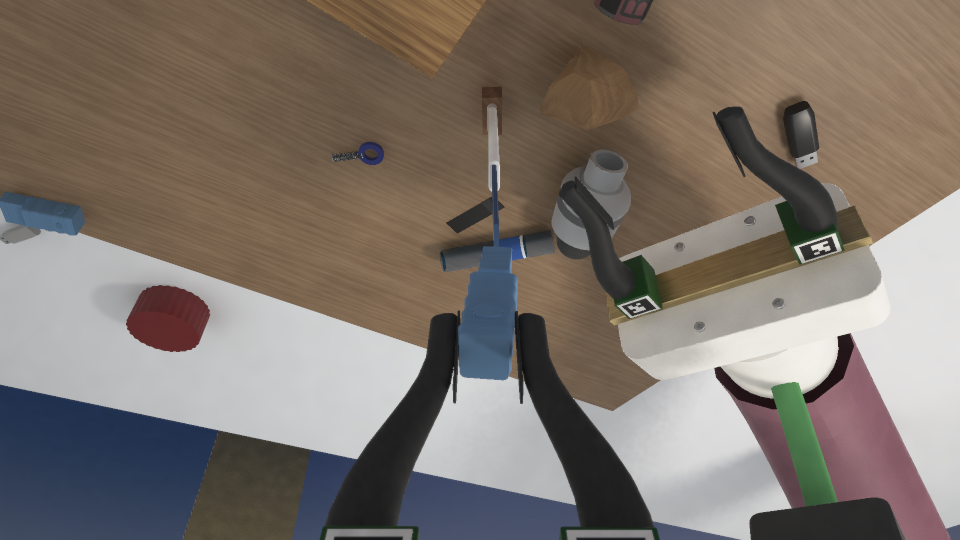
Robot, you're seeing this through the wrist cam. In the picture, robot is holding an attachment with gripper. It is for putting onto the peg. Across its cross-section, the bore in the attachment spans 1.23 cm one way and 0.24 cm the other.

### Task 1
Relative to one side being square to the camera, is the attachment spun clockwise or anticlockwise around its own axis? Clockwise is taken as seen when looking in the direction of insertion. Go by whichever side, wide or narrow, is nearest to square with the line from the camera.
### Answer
Anticlockwise
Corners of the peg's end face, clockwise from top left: x=493, y=224, x=499, y=224, x=499, y=252, x=493, y=252
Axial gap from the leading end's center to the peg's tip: 17.6 mm
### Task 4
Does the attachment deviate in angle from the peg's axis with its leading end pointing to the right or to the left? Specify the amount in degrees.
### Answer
Right, 6°
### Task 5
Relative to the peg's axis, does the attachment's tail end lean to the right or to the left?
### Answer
Left
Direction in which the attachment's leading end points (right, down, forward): [0.11, -0.54, 0.84]
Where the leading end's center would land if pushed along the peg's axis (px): x=496, y=245
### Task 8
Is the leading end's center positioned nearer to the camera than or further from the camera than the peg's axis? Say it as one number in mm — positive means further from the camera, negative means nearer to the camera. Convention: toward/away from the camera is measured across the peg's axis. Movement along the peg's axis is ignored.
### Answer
2.7
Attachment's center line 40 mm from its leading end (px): x=485, y=348
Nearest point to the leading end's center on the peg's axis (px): x=497, y=264
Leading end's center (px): x=497, y=271
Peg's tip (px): x=496, y=238
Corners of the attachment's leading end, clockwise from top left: x=482, y=245, x=512, y=247, x=510, y=296, x=482, y=294
